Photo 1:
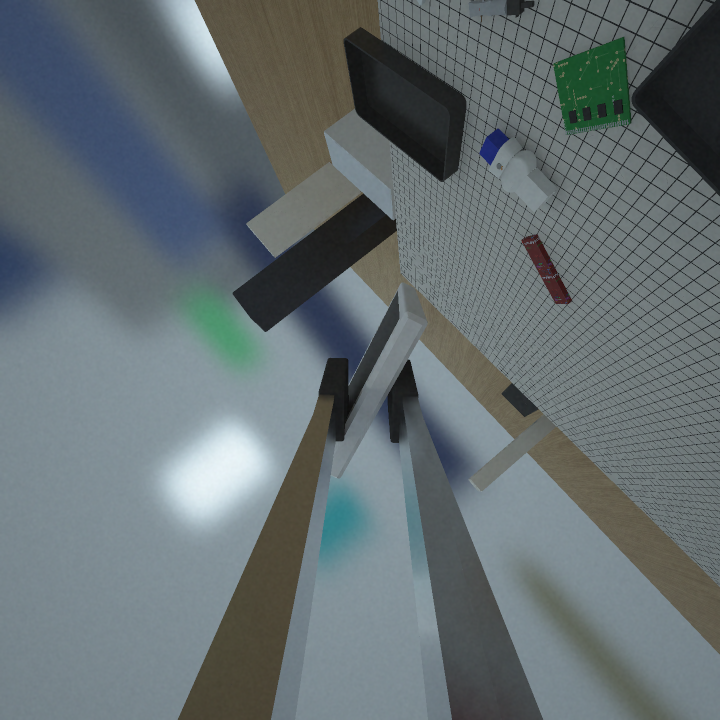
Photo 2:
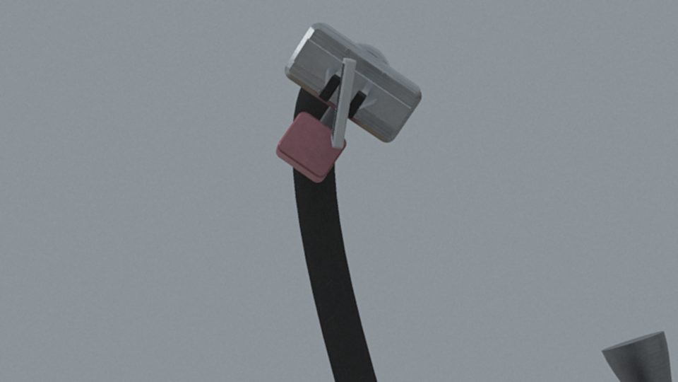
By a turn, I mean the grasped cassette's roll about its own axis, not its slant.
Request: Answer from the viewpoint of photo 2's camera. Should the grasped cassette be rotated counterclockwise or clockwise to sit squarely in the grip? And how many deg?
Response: Clockwise, 25°

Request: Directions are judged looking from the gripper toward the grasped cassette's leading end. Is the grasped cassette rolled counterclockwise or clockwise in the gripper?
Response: Clockwise

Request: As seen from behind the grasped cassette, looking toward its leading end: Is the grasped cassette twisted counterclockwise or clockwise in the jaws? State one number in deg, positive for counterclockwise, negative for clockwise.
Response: -25
